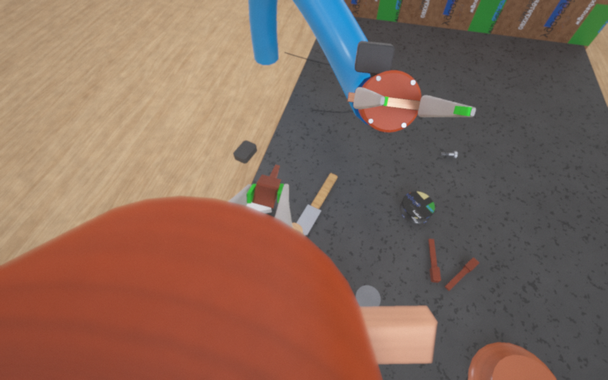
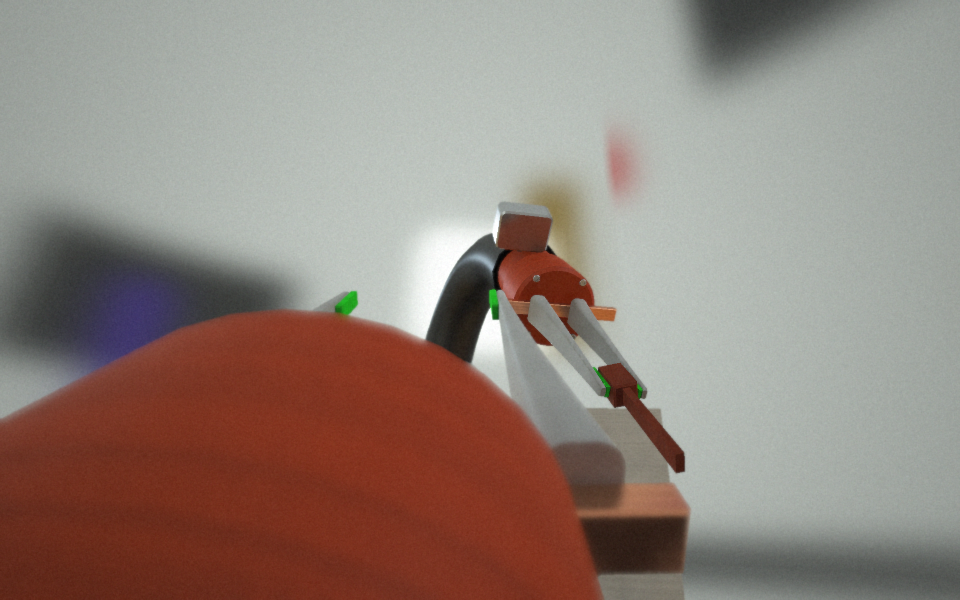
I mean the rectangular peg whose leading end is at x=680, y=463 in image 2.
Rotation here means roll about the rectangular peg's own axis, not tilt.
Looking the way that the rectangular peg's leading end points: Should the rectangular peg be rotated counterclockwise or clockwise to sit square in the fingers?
counterclockwise
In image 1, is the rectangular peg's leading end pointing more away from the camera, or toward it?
away
